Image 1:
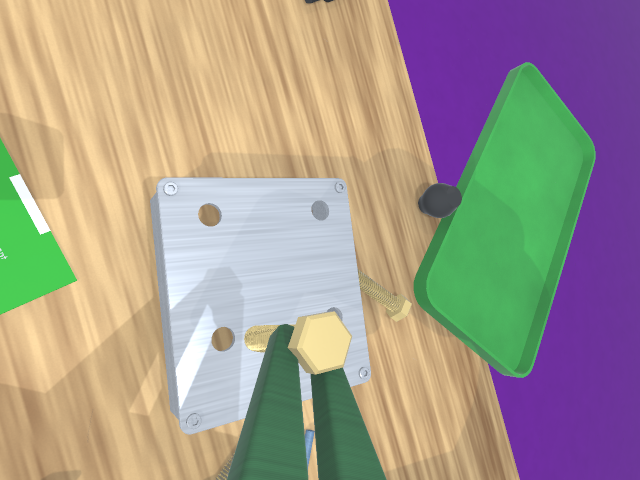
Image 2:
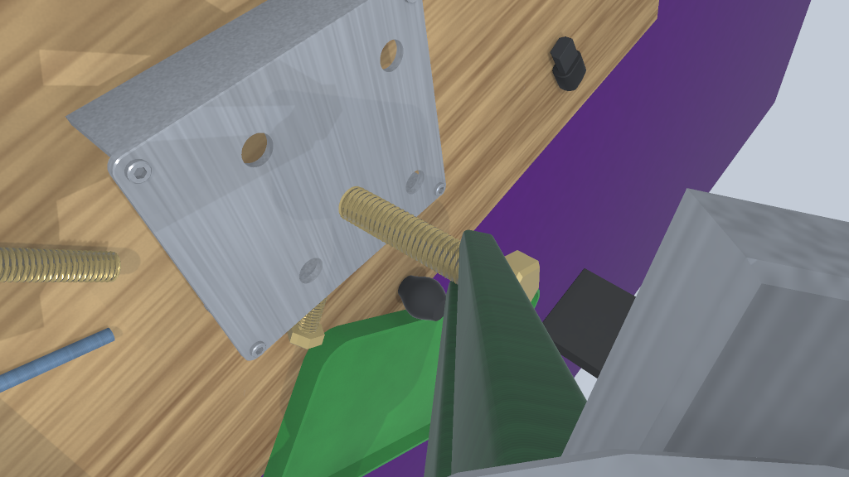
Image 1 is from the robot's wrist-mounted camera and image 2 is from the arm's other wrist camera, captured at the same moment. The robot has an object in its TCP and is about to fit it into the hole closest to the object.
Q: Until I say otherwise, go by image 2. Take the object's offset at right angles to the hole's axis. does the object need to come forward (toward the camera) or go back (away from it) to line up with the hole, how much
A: forward, 2 mm

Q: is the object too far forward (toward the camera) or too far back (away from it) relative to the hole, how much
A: too far back, 2 mm

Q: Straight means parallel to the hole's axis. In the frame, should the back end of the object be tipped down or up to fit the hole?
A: down

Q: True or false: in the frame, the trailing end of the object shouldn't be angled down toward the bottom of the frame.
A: False

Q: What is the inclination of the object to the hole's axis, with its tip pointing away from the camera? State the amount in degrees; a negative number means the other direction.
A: -1
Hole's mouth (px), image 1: (223, 339)
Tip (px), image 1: (255, 338)
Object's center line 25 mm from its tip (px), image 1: (282, 339)
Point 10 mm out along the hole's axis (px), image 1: (230, 340)
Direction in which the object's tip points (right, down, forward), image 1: [-0.49, 0.18, 0.86]
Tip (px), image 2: (350, 202)
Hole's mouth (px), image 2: (257, 150)
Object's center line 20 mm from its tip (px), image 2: (406, 233)
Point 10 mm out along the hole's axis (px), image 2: (278, 163)
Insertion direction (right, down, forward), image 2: [-0.73, -0.46, 0.50]
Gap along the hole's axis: 38 mm
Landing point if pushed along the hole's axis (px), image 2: (266, 148)
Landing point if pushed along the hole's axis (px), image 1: (225, 332)
